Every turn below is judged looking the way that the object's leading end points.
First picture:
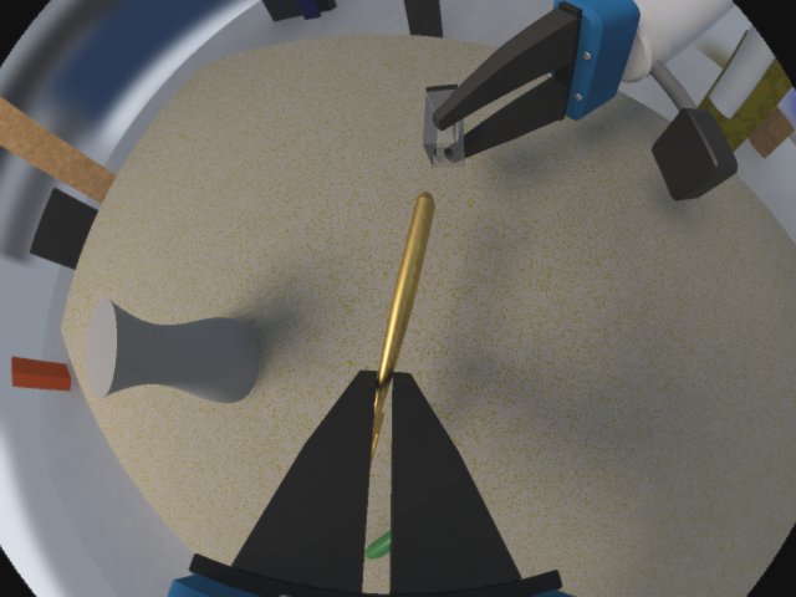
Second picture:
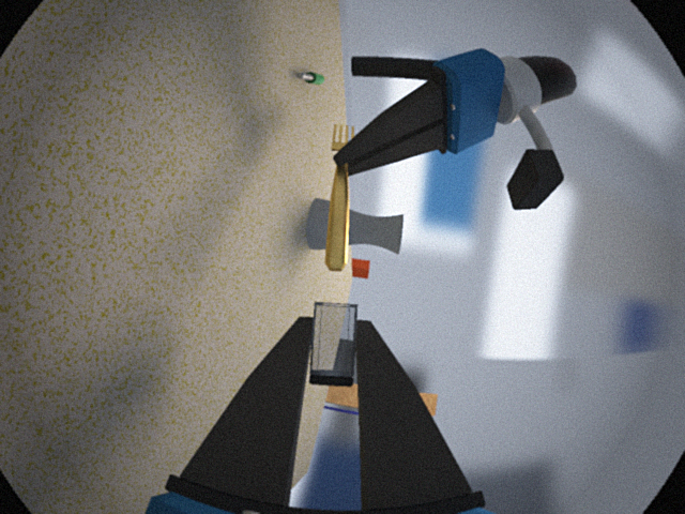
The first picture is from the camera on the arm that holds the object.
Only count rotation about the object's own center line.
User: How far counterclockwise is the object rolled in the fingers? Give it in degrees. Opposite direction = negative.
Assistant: +24.2
